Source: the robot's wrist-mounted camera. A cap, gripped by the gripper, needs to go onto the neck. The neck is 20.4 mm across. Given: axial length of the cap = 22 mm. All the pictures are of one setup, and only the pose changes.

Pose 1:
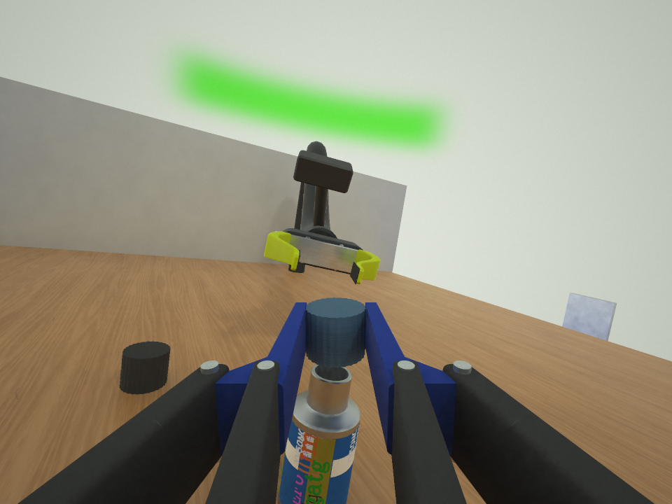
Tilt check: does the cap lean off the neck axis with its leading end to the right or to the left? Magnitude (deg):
Right, 8 deg
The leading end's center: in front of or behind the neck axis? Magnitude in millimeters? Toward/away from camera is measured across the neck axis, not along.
In front, 5.0 mm
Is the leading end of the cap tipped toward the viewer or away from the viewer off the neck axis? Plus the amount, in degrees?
Away, 5 deg
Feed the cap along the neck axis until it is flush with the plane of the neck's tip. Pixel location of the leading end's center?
(331, 377)

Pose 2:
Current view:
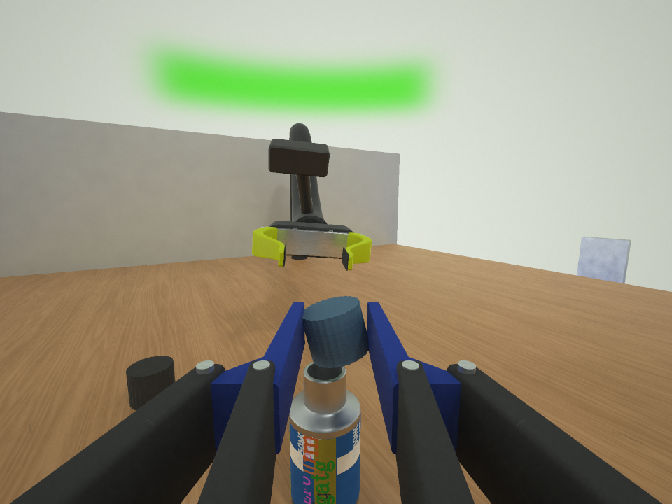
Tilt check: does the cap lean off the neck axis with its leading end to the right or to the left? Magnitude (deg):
Right, 14 deg
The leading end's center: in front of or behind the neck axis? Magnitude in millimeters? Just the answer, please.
In front, 0.6 mm
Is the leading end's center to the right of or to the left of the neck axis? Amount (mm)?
Right, 7.8 mm
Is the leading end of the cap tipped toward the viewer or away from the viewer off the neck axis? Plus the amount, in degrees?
0 deg
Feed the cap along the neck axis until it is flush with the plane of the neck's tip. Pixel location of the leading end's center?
(341, 370)

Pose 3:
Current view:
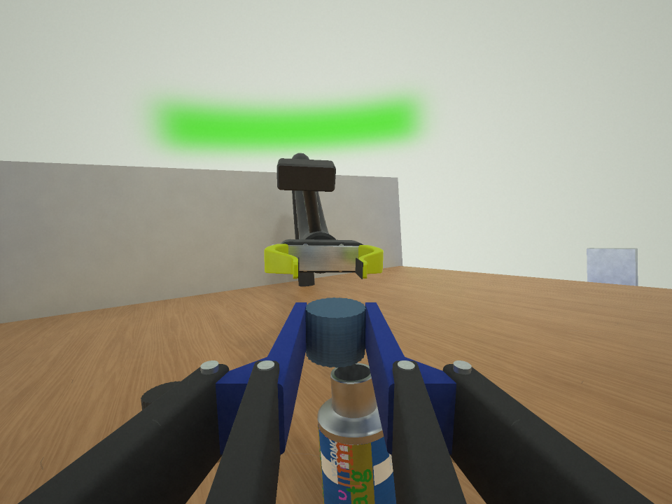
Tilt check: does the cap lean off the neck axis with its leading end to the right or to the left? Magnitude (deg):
Left, 4 deg
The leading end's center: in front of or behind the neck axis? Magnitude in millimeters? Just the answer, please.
Behind, 4.6 mm
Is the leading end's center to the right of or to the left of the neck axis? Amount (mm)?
Left, 7.2 mm
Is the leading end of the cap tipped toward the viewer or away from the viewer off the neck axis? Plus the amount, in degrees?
Away, 6 deg
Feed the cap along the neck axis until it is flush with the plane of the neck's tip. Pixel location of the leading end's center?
(336, 368)

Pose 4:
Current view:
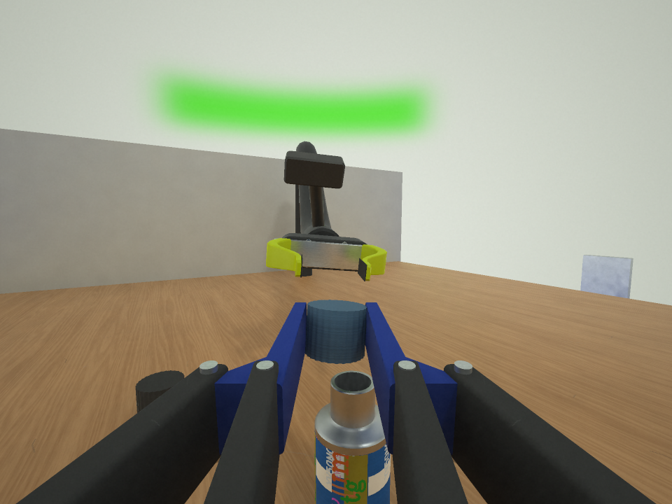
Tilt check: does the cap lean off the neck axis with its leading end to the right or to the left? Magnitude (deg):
Left, 3 deg
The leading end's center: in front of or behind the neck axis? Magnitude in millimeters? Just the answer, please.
Behind, 4.1 mm
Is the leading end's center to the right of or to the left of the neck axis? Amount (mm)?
Left, 8.3 mm
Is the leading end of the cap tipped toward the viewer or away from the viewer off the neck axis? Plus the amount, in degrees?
Toward, 5 deg
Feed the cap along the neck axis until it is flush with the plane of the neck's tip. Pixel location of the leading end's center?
(334, 376)

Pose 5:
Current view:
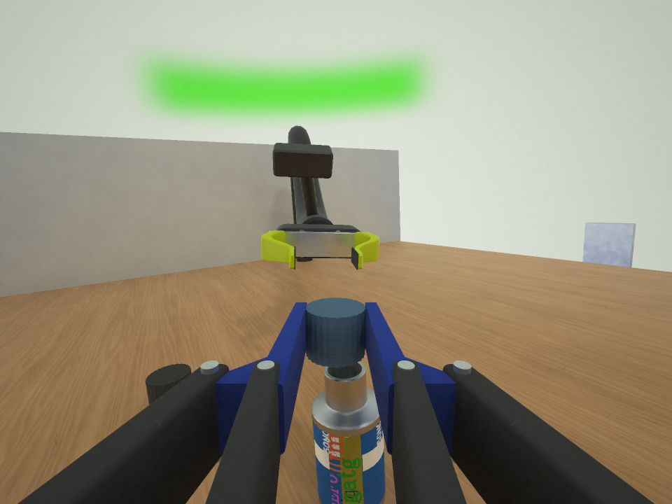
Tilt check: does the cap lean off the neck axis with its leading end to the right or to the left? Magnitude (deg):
Left, 3 deg
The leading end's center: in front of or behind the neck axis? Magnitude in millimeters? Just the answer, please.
In front, 2.2 mm
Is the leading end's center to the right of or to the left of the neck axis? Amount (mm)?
Left, 3.9 mm
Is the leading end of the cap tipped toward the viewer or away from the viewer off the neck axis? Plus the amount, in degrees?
0 deg
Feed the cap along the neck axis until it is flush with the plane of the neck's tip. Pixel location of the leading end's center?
(336, 371)
